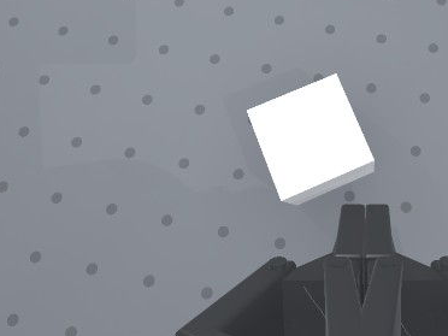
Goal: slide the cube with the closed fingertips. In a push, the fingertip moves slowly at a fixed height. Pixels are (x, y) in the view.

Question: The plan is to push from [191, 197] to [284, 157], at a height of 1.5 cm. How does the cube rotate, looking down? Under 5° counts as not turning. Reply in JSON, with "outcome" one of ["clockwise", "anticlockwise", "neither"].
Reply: {"outcome": "neither"}
